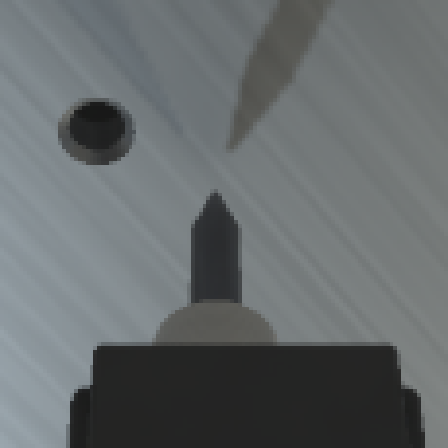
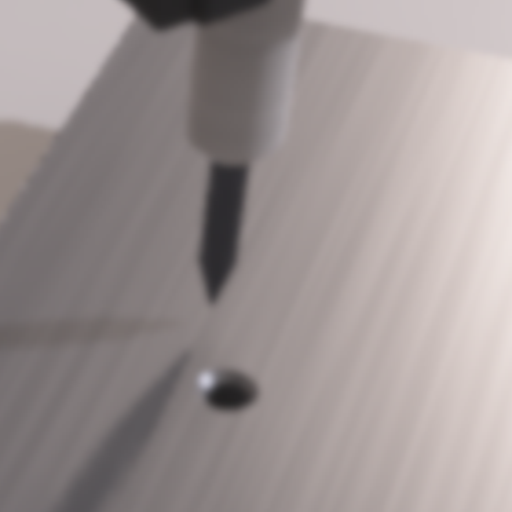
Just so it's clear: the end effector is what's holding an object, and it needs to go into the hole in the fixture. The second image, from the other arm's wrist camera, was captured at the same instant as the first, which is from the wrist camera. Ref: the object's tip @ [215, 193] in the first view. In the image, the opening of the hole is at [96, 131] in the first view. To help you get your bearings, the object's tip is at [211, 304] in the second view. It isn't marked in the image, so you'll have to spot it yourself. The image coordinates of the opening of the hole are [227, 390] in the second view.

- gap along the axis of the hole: 2.3 mm
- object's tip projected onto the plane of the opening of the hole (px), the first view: [214, 178]
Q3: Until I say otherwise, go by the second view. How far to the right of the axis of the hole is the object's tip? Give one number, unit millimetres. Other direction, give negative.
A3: -2.4
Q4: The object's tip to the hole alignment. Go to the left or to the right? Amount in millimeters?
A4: right, 2.4 mm
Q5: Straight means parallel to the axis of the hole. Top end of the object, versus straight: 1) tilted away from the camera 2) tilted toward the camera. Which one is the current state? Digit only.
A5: 2
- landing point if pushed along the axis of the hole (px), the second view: [210, 321]
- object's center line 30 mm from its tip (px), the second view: [243, 56]
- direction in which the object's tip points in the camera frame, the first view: [0.00, -0.64, 0.77]
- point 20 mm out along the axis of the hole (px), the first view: [96, 273]
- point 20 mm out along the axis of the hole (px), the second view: [245, 227]
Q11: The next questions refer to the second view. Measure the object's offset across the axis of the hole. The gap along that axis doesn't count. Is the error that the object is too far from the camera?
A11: Yes
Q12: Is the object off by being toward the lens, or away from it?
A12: Away from the lens, 10.1 mm.
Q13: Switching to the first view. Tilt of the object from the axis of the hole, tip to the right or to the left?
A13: right
